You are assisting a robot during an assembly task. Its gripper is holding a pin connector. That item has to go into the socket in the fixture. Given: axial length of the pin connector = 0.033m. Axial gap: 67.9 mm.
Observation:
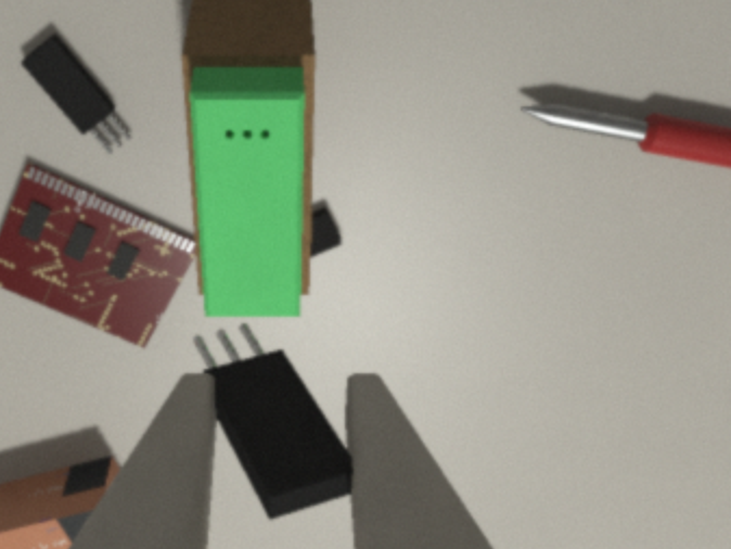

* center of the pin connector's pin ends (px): (220, 333)
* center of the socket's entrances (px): (247, 134)
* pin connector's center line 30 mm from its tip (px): (304, 477)
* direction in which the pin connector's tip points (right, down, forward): [-0.38, -0.63, 0.67]
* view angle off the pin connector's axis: 42 degrees
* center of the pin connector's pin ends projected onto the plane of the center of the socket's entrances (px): (236, 118)

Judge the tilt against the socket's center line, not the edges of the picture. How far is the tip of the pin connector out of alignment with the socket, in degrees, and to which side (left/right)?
22 degrees, left

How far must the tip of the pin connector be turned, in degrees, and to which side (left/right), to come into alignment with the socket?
22 degrees, right

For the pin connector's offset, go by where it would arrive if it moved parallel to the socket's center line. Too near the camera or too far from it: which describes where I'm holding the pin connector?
Too near the camera.

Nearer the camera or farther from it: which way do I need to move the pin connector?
Farther from it.

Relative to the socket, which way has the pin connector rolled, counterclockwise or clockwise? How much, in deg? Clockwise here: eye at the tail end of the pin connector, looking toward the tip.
0 degrees

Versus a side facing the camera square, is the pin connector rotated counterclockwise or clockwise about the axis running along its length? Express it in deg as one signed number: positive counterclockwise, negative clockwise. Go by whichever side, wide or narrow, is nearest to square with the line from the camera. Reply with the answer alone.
-21
